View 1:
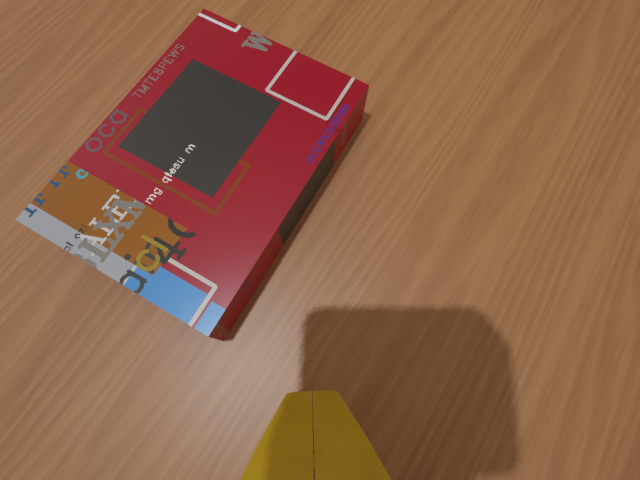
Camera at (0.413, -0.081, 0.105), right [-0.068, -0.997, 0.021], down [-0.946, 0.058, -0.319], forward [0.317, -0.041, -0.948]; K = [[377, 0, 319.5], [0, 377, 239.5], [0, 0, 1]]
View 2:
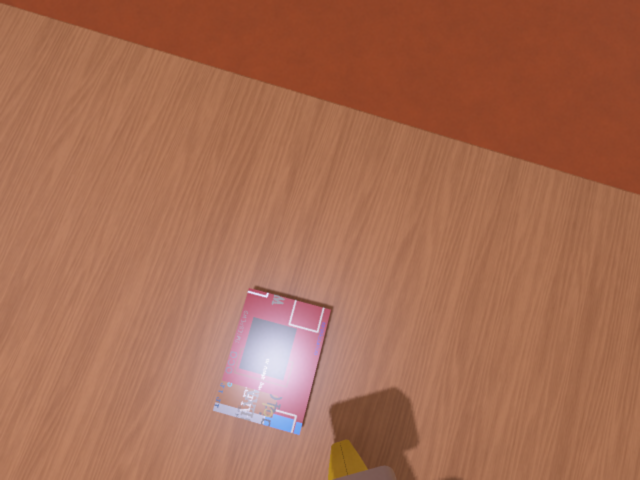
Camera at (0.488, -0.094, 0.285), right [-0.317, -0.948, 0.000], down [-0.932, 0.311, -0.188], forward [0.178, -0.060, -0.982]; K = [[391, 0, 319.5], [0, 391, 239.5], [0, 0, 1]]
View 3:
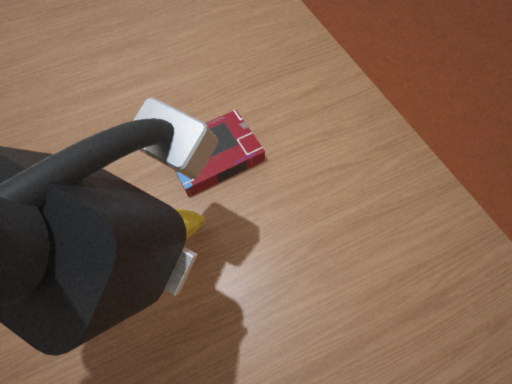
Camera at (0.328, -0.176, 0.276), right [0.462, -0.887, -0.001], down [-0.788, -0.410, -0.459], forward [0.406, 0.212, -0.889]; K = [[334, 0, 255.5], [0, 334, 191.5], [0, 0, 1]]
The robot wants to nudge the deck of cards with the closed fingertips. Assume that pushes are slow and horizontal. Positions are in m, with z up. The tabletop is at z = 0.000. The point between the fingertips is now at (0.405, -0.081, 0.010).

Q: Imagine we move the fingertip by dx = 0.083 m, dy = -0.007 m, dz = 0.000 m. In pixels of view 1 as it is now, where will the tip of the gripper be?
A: (319, 104)

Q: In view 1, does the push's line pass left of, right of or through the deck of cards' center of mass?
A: Right of it

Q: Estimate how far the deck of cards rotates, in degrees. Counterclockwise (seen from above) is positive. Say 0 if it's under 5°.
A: 19

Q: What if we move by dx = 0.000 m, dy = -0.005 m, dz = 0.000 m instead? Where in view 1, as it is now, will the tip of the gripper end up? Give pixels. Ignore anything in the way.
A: (335, 398)

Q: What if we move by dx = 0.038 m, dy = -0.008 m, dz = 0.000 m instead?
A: (333, 243)
